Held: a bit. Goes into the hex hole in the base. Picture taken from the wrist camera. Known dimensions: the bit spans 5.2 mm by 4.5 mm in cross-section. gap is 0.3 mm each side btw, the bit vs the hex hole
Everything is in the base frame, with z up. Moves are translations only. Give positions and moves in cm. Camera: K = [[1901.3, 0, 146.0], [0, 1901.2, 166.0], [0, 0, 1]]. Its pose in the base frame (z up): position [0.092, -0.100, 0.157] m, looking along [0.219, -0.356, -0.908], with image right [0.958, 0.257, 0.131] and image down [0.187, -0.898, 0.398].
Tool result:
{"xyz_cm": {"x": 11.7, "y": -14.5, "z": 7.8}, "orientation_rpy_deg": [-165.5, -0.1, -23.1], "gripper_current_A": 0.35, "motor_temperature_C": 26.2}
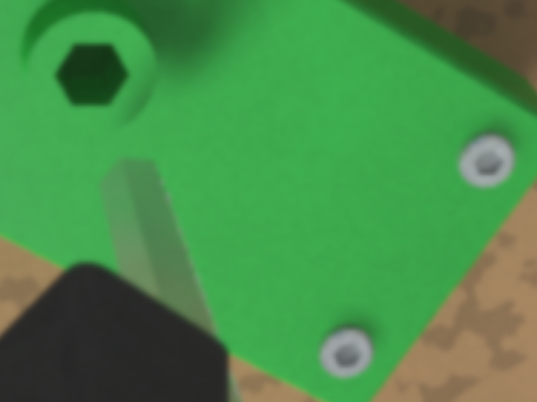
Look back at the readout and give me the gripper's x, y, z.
{"x": 11.7, "y": -14.5, "z": 7.8}
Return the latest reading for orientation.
[-165.5, -0.1, -23.1]
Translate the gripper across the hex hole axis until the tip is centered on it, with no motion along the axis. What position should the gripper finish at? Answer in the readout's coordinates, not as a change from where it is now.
{"x": 11.3, "y": -13.8, "z": 7.8}
